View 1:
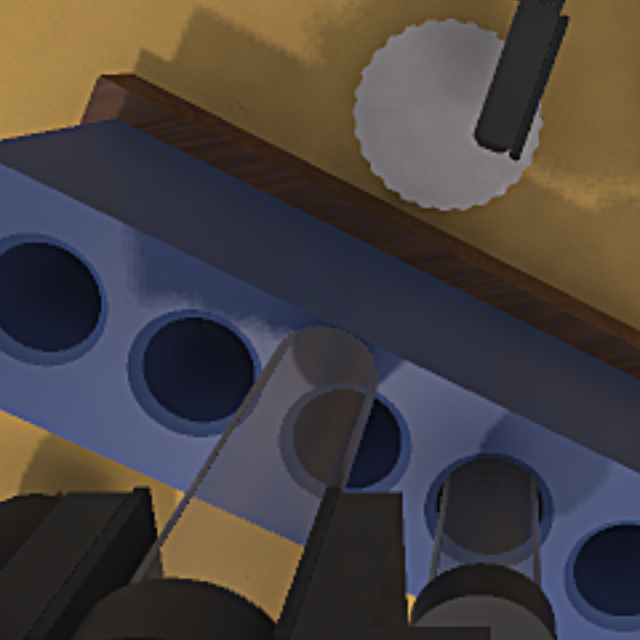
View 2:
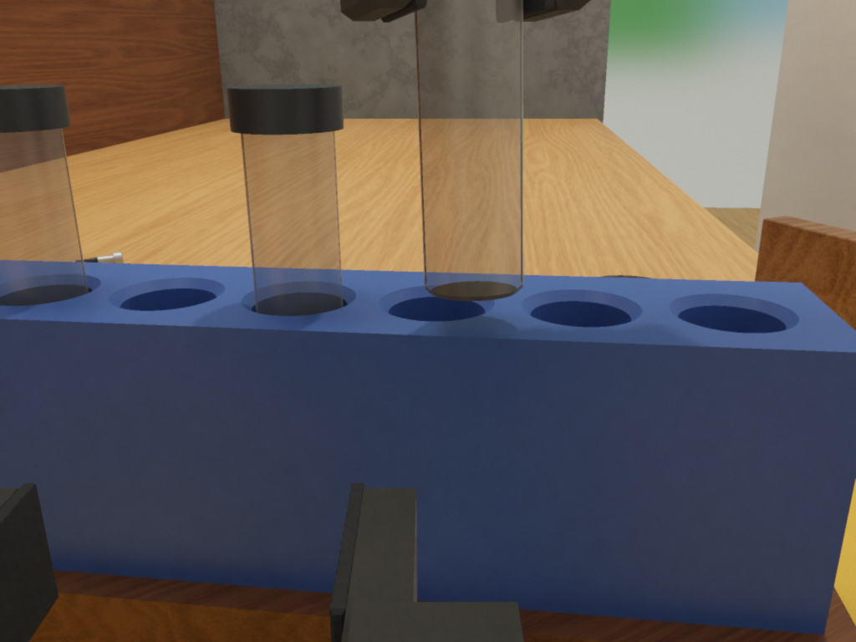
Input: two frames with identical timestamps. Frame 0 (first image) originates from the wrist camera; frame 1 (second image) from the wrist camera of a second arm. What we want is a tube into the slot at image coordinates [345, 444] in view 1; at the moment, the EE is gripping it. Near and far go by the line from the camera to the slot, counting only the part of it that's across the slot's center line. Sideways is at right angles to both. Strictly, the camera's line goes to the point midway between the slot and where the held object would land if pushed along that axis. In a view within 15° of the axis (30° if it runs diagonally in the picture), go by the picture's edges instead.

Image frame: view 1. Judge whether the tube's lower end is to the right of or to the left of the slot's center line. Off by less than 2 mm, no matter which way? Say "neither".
Left
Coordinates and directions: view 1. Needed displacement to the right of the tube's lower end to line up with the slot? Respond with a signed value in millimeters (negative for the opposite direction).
8.6
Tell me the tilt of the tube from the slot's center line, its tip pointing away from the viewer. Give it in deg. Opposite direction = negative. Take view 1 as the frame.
-4
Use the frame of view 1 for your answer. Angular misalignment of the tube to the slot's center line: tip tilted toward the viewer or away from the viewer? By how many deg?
Toward, 4°
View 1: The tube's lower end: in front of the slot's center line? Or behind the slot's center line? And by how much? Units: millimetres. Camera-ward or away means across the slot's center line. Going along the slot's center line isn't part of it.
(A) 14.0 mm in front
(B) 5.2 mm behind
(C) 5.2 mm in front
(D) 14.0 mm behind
A
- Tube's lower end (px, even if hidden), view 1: x=325, y=373
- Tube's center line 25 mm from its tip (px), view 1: x=290, y=447
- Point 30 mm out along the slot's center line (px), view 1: x=309, y=529
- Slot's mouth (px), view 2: x=436, y=302
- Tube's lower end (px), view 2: x=473, y=290
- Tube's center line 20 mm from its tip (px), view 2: x=471, y=181
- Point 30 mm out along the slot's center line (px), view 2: x=435, y=155
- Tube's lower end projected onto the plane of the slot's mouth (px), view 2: x=473, y=326
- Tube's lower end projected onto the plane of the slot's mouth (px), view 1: x=333, y=359
